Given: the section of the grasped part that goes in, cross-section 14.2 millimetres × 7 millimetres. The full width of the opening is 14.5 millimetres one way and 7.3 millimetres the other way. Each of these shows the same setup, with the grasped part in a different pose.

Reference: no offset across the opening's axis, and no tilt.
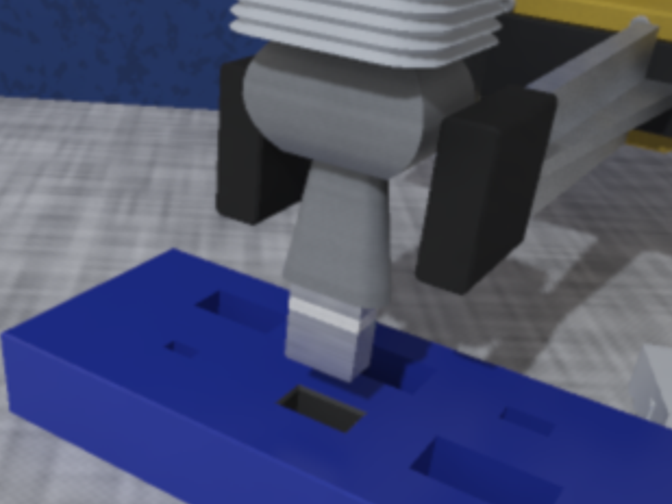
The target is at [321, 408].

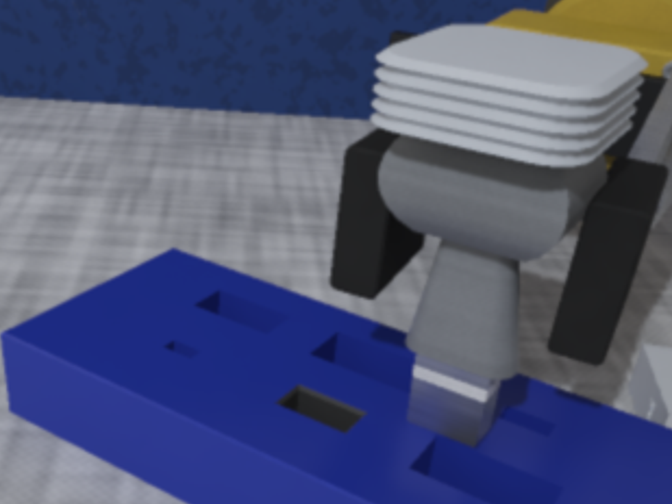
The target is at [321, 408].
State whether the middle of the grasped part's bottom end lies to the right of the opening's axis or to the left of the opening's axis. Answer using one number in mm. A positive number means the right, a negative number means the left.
24

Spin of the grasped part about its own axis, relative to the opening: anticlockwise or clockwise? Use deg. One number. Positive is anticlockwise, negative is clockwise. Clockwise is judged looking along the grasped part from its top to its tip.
-1

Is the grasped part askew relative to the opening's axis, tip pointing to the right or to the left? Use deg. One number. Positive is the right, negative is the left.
2

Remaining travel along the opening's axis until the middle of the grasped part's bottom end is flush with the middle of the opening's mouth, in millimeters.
0 mm

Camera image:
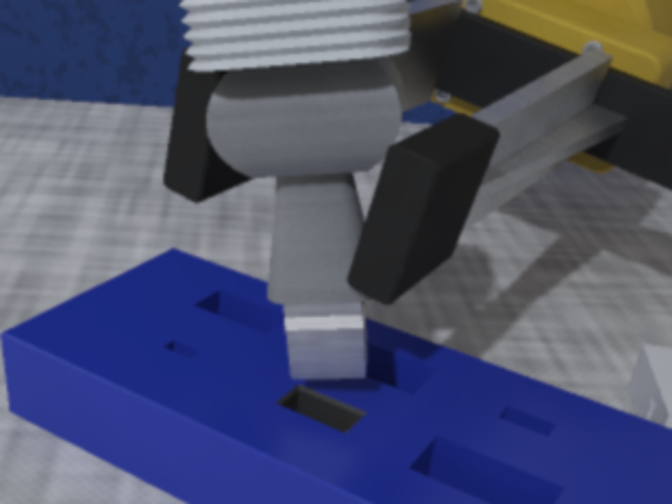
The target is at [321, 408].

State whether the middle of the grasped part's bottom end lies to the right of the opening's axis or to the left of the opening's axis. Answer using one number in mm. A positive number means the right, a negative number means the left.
1

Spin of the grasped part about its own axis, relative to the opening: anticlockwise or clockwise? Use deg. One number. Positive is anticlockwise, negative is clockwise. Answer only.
25

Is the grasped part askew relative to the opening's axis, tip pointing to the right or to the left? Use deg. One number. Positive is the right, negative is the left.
10

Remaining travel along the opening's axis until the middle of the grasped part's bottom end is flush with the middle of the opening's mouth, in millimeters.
7 mm

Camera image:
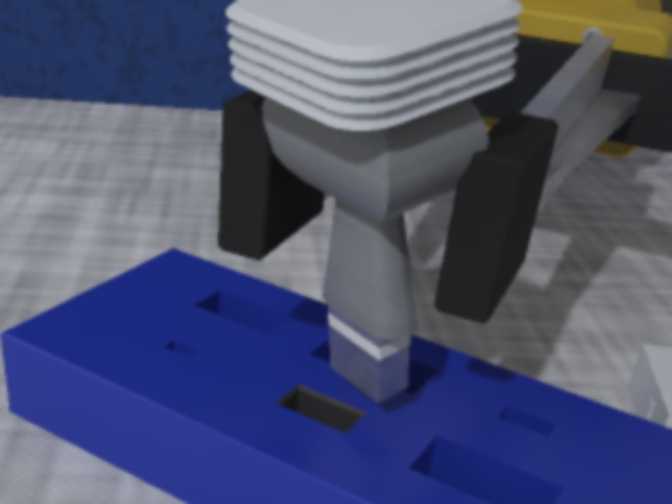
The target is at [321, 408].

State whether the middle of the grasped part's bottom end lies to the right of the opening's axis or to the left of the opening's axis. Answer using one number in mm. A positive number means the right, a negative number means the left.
8

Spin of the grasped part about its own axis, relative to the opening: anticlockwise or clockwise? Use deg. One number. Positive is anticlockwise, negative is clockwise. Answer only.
-21

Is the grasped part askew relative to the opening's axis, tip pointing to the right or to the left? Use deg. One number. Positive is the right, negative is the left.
7

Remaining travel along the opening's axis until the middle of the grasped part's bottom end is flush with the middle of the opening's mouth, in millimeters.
7 mm

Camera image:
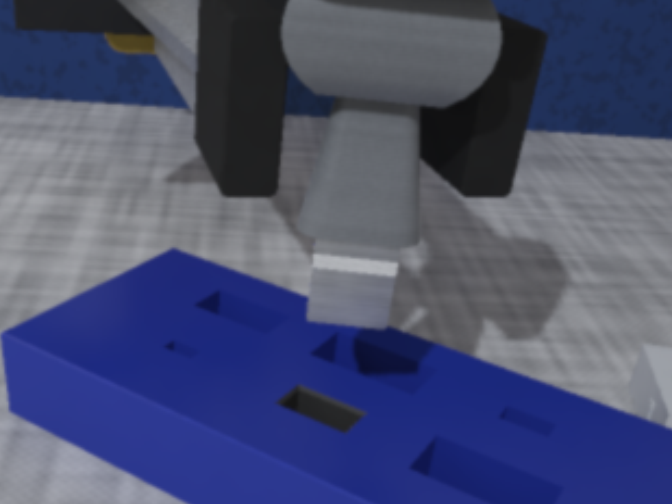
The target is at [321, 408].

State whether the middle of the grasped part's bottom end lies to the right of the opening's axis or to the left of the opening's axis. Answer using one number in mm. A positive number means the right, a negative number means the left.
3

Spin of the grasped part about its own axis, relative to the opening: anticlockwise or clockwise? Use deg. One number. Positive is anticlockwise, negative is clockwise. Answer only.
29

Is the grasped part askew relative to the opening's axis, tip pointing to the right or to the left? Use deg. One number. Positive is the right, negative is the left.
-1

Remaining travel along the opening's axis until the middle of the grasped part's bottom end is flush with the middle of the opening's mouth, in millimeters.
21 mm
